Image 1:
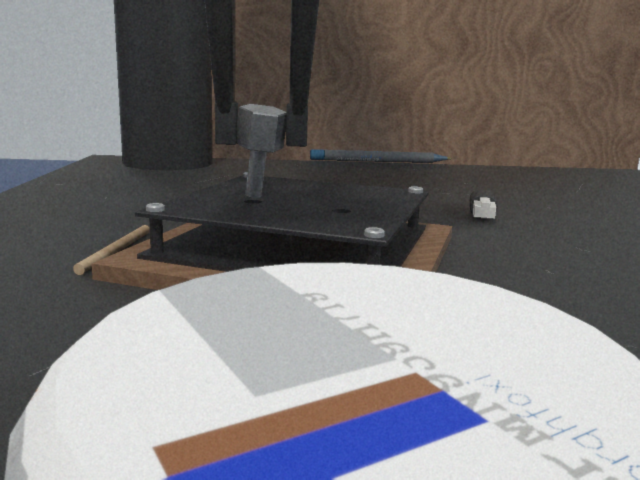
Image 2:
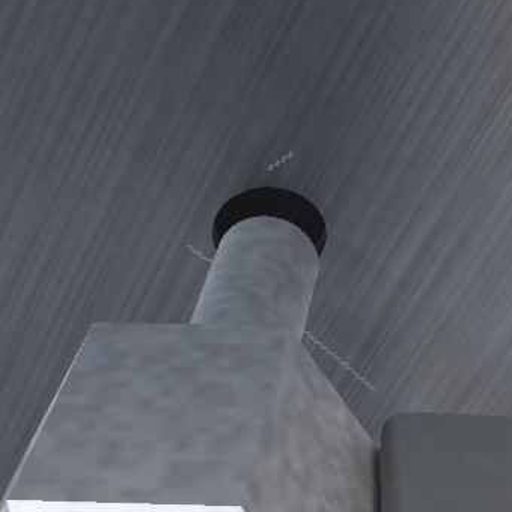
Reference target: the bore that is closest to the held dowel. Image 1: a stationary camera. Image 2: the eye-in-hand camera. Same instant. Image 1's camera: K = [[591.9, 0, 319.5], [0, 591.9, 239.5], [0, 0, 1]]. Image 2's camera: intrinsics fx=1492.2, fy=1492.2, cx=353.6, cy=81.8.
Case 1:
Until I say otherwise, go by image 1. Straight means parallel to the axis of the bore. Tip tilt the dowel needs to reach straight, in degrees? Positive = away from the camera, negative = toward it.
-8°
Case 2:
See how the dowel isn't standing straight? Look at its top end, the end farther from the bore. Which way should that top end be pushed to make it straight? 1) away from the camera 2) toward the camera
1
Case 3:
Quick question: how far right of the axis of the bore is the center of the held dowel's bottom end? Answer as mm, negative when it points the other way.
0.0
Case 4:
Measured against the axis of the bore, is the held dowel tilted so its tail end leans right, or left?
right
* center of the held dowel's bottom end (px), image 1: (253, 194)
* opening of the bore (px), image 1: (253, 201)
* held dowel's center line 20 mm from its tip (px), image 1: (259, 148)
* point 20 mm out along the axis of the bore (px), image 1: (253, 153)
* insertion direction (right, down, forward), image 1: [-0.03, 0.96, 0.27]
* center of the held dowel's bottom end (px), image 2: (267, 261)
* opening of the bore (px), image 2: (269, 234)
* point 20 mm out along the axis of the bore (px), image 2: (255, 449)
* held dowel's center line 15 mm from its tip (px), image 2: (226, 393)
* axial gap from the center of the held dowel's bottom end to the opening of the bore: 2.8 mm
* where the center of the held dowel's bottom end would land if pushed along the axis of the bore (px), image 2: (269, 236)
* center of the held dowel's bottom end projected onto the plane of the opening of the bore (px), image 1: (253, 201)
